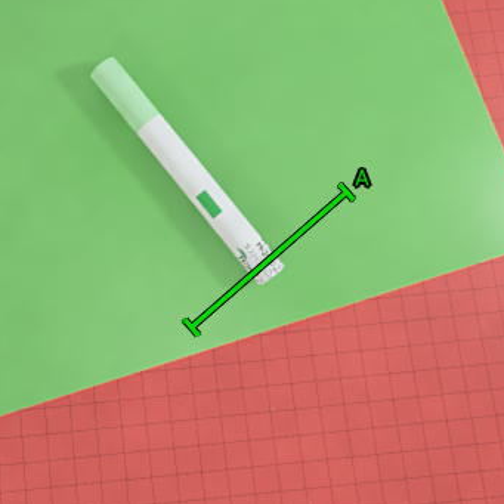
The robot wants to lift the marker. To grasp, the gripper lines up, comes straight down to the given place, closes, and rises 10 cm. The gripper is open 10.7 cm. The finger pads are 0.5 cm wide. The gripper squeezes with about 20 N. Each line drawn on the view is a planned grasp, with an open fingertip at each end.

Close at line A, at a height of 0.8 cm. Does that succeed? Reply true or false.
true
